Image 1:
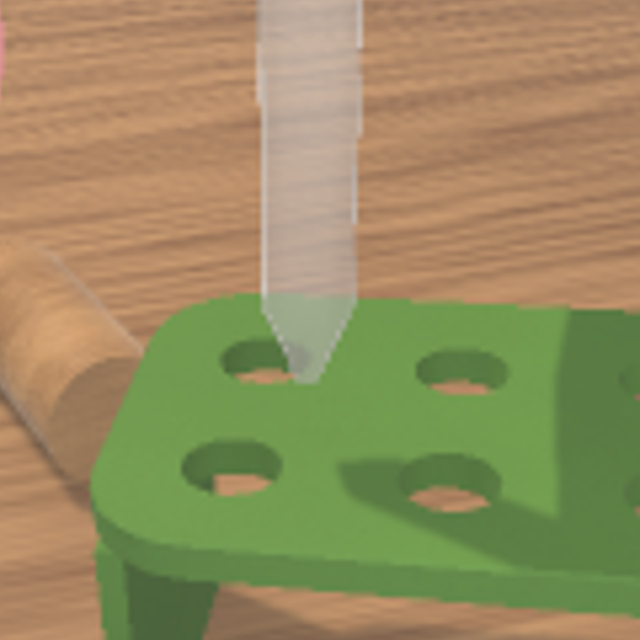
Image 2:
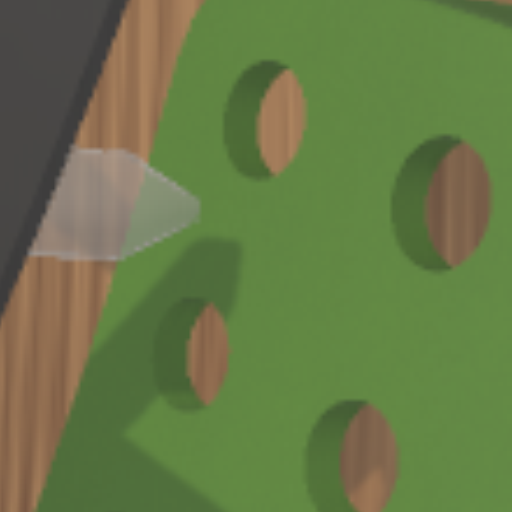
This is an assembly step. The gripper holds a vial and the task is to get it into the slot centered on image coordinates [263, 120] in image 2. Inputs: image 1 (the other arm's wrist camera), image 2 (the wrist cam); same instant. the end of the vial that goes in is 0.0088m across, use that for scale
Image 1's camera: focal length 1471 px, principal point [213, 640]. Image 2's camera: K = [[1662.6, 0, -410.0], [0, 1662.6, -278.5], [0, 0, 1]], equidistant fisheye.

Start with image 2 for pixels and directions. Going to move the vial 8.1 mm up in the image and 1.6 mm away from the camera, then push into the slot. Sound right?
Yes. It's already straight, so go ahead.
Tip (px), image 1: [307, 377]
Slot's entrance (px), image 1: [231, 466]
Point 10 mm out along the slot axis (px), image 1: [228, 380]
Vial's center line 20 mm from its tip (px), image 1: [309, 187]
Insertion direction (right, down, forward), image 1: [0.04, 0.77, 0.64]
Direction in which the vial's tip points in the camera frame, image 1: [0.03, 0.76, 0.65]
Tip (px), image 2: [191, 210]
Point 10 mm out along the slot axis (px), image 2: [178, 111]
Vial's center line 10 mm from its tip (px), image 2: [97, 204]
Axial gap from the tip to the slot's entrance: 8.7 mm
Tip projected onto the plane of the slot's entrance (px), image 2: [265, 213]
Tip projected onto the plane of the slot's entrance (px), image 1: [307, 451]
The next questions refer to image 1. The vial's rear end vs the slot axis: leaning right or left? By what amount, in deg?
0 deg
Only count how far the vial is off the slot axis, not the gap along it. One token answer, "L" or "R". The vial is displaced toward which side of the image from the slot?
R
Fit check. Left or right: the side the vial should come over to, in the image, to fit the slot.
Left
